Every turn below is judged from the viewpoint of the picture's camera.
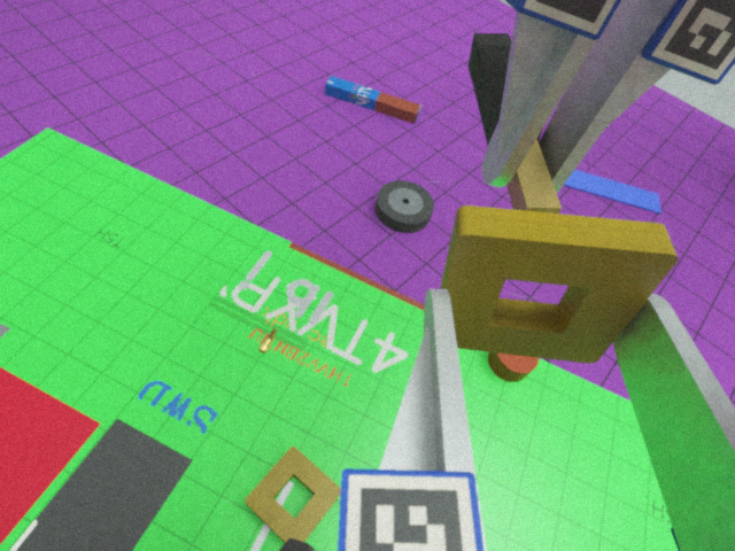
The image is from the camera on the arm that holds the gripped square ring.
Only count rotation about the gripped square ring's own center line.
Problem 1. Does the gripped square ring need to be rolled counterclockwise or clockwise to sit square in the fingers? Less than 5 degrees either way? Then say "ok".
ok
